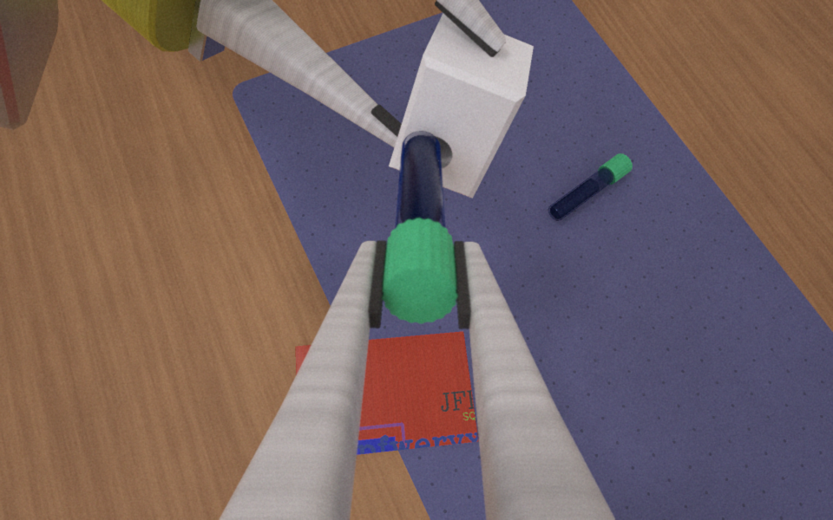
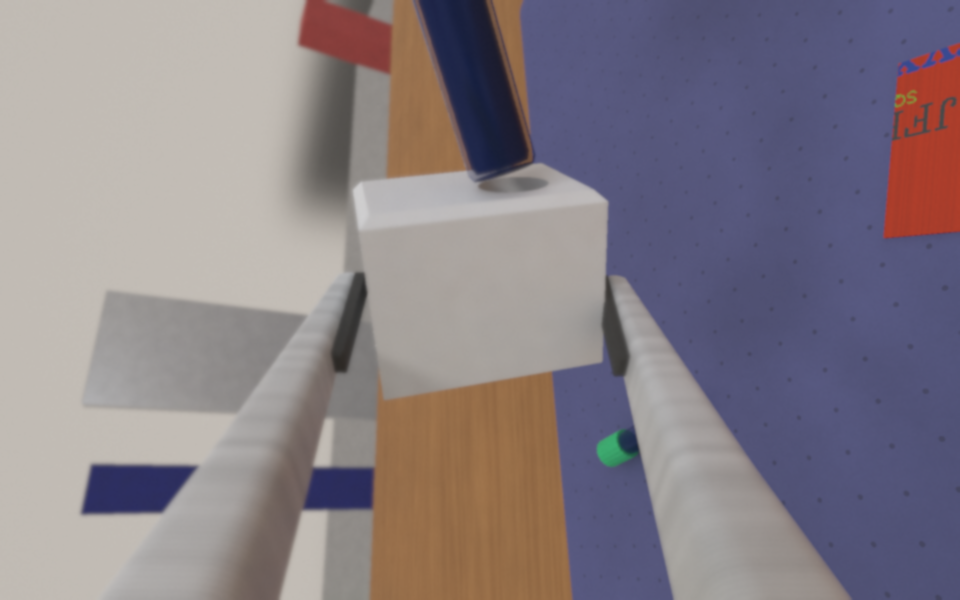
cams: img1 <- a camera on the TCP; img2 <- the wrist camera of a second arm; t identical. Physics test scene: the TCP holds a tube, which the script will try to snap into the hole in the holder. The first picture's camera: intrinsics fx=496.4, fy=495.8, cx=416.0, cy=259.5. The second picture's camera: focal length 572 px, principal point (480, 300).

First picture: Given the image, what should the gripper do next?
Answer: Swing the tube's back end 9.1° left and 12.9° to the far side, pivoting on its leading end. Shift the tube 3 mm right and 2 mm to the far side. Then push it straight in.
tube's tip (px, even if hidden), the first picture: (421, 147)
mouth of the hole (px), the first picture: (432, 153)
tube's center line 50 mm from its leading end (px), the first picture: (419, 271)
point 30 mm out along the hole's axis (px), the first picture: (405, 230)
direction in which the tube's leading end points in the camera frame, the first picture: [0.01, -0.62, 0.79]
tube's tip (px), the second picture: (503, 172)
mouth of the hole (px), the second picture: (513, 184)
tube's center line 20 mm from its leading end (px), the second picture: (460, 27)
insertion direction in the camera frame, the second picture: [0.05, 0.91, 0.40]
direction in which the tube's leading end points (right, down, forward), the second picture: [0.30, 0.91, 0.29]
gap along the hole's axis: 3 mm
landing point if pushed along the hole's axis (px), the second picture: (504, 190)
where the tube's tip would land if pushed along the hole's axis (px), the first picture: (423, 141)

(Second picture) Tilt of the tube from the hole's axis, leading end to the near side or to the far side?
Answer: near side

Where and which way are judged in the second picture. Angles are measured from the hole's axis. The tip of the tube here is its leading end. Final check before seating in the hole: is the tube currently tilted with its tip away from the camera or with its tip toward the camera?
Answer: It is tilted with its tip 5.4° toward the camera.
